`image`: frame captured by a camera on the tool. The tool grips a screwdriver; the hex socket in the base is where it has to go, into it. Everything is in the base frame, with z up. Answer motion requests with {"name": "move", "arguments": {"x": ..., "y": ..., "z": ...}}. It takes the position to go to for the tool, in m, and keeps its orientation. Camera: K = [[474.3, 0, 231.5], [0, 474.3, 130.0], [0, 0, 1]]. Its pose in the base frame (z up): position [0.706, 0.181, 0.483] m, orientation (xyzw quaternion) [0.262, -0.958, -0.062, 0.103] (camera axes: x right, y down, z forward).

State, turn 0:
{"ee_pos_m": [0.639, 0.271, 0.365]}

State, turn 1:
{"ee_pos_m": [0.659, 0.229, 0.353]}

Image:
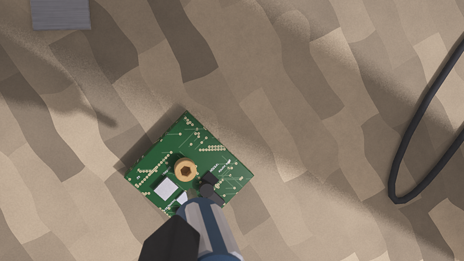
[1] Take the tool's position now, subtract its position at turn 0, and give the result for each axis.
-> [0.020, -0.042, -0.012]
